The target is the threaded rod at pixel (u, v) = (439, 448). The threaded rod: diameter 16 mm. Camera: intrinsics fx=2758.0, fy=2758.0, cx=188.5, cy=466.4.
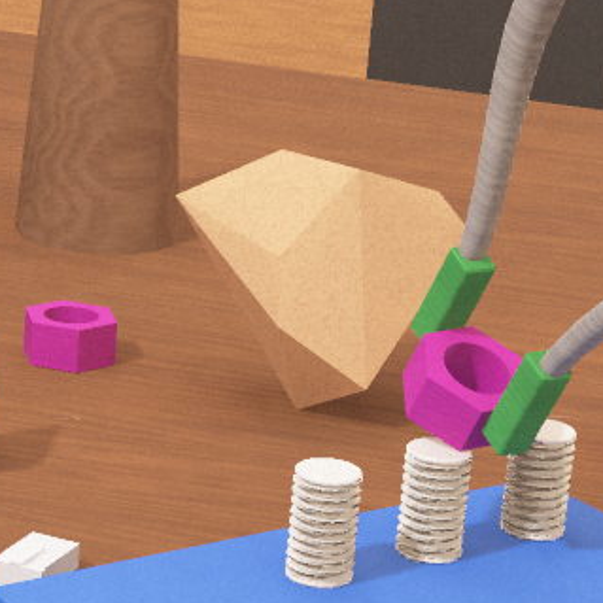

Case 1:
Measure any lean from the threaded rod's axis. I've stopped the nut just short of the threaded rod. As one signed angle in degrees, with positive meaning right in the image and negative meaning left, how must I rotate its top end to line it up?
-17.7°
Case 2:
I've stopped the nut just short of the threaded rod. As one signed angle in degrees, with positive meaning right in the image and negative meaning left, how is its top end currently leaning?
17.7°
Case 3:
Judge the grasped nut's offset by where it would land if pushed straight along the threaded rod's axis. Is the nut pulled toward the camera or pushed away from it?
pushed
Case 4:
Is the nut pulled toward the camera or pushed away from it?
pushed
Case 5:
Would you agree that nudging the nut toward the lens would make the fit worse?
No
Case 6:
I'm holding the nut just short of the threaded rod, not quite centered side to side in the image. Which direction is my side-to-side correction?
Leftward.
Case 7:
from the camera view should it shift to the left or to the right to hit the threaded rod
to the left
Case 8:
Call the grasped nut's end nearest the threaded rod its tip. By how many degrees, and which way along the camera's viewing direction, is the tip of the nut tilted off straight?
21.4° away from the camera
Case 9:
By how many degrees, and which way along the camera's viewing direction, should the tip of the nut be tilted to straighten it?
21.4° toward the camera
